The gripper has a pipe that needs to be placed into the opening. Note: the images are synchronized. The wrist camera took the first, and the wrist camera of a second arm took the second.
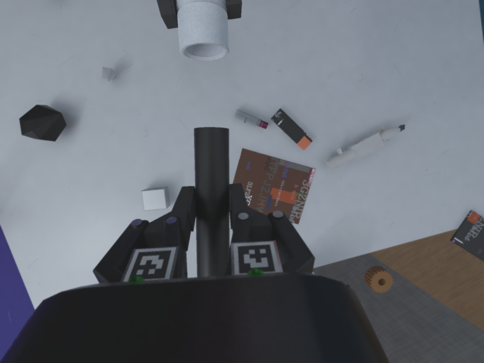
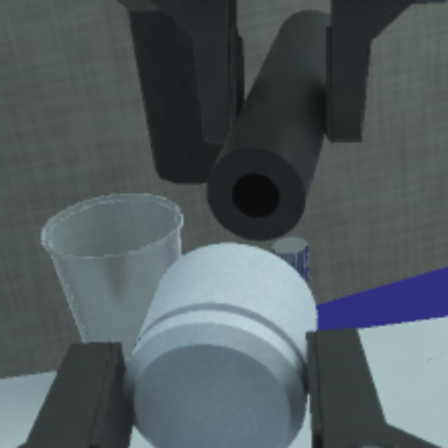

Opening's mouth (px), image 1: [204, 52]
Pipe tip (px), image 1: [211, 128]
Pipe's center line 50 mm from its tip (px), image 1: [212, 221]
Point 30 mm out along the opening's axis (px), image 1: [208, 113]
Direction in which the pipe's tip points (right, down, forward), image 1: [0.00, -0.99, -0.13]
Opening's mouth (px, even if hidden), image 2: [235, 315]
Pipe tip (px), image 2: [255, 196]
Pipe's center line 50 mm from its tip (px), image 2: [292, 99]
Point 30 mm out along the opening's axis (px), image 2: [258, 225]
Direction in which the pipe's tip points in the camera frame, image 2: [-0.12, 0.59, -0.80]
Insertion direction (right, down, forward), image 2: [-0.07, 0.59, -0.81]
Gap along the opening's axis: 0.0384 m
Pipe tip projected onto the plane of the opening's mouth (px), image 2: [225, 304]
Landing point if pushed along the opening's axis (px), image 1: [207, 51]

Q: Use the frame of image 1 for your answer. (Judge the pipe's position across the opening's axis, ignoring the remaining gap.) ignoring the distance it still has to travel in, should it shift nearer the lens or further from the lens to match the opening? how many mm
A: further from the lens, 1.9 mm

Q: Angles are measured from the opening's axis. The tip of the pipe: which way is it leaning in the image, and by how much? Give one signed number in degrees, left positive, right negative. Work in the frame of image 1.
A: -3°
